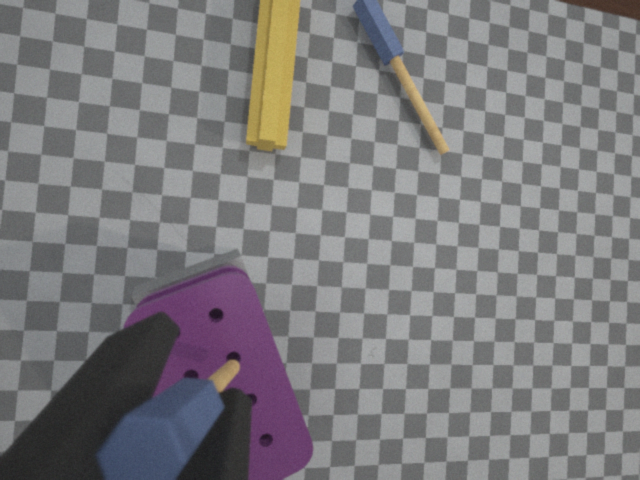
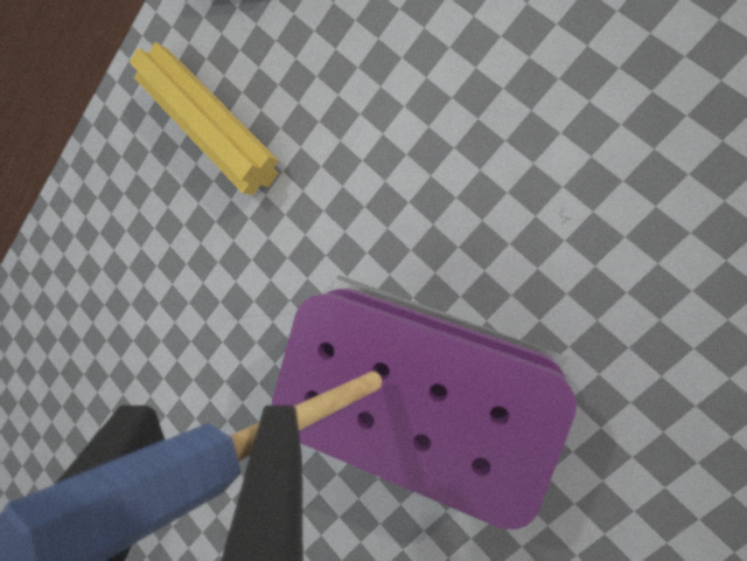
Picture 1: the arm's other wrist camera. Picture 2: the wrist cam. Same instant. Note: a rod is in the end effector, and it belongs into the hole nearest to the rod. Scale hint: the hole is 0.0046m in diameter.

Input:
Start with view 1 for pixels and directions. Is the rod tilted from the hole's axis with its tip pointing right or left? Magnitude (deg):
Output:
9.3° right
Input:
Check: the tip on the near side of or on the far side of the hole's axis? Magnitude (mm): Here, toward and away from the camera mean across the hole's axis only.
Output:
0.2 mm to the far side
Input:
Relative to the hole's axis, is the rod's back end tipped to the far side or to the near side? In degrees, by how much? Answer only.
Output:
15.3° to the near side
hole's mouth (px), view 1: (233, 358)
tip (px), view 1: (232, 367)
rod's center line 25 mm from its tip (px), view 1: (215, 383)
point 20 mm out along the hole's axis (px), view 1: (236, 387)
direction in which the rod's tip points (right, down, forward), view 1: [-0.06, 0.16, 0.99]
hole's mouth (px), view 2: (380, 371)
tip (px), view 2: (373, 380)
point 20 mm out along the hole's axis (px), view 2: (357, 397)
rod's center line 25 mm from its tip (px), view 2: (303, 415)
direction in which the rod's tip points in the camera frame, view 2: [0.53, -0.08, 0.84]
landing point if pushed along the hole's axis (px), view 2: (380, 373)
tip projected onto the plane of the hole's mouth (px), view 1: (231, 359)
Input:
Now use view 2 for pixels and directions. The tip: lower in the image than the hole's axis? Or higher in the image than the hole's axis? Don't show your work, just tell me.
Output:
lower
